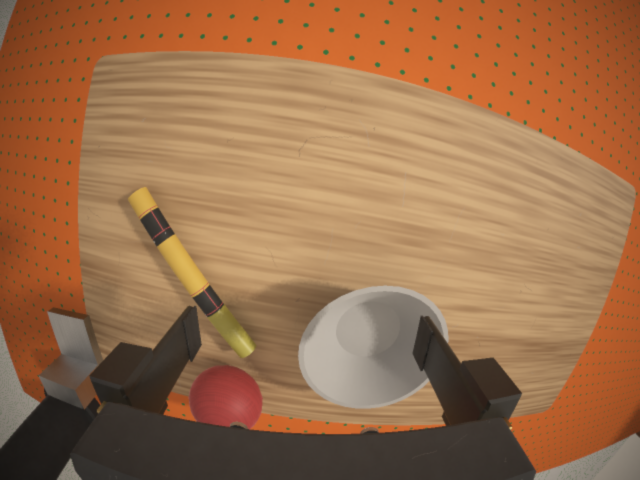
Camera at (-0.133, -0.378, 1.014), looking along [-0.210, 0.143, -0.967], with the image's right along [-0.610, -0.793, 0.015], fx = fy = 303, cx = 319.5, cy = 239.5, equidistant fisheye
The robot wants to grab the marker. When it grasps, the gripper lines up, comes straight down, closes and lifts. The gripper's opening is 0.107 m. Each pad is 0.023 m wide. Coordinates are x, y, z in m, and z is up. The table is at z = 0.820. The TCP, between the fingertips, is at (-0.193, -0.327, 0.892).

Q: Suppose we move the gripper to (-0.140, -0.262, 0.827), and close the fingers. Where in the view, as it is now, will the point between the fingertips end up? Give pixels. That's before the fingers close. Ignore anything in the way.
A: (191, 276)

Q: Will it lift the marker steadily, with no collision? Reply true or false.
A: true

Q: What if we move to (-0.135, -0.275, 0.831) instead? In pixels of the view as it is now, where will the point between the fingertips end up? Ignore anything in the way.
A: (195, 263)

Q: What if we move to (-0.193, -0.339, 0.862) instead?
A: (325, 294)

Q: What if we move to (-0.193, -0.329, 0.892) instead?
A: (310, 332)
